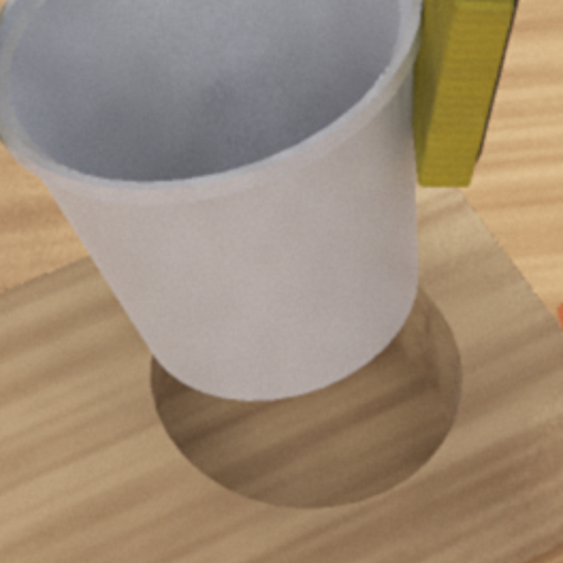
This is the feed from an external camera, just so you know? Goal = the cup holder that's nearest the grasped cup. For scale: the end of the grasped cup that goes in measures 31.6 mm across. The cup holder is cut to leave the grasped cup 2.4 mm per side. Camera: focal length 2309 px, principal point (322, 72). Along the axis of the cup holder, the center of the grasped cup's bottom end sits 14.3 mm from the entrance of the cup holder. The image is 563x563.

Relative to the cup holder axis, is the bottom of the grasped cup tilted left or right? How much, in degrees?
right, 14 deg

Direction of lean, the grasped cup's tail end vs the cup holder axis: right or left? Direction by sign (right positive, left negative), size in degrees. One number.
-14

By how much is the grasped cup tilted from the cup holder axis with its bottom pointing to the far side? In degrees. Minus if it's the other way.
-7

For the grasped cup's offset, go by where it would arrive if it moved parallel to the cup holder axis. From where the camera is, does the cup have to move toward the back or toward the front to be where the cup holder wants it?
front

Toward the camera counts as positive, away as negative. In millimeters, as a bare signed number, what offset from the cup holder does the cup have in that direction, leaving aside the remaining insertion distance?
-1
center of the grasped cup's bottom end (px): (279, 289)
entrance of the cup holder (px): (306, 370)
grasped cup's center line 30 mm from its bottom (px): (219, 96)
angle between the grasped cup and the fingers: 19 deg
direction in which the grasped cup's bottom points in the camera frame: [0.19, 0.73, 0.66]
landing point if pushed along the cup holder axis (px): (275, 359)
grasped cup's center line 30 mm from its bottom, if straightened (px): (286, 120)
